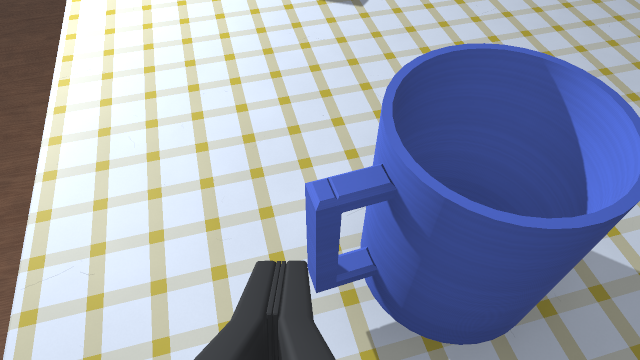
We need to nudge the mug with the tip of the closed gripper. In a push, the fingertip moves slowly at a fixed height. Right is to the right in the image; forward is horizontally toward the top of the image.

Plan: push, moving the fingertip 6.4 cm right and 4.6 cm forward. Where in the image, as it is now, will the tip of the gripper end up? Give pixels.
(462, 175)

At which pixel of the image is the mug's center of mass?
(454, 216)

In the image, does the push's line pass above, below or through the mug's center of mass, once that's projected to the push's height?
Through it

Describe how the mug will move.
It slides along with almost no turn.

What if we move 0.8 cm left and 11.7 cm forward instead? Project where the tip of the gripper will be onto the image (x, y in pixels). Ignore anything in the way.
(279, 56)

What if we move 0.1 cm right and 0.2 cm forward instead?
(284, 286)

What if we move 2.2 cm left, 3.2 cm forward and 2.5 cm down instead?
(234, 242)

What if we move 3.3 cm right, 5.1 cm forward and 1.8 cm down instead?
(373, 193)

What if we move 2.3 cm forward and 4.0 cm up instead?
(277, 144)

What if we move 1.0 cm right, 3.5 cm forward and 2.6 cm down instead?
(316, 236)

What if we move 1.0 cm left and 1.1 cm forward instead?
(253, 260)

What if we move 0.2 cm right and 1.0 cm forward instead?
(291, 262)
